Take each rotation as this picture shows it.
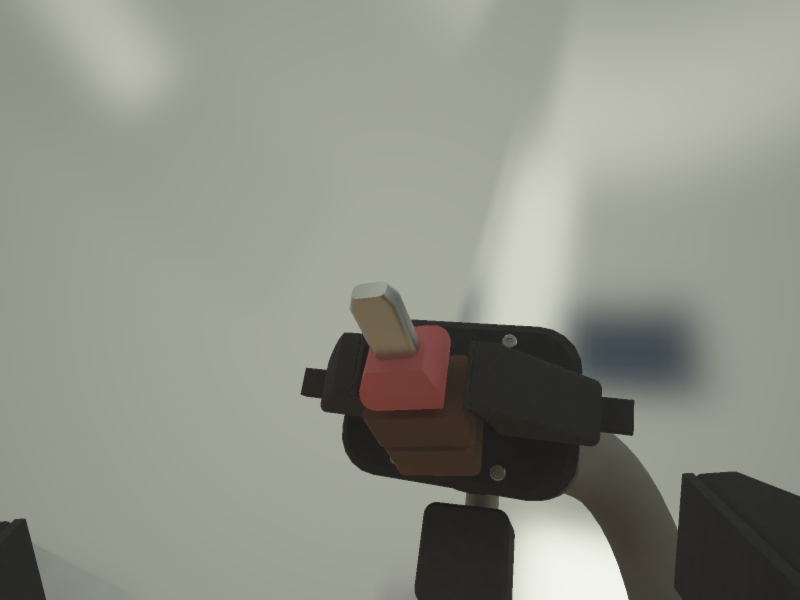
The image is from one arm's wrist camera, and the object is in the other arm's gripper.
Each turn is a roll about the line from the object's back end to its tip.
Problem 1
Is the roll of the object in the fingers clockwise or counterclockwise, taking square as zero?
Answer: Counterclockwise
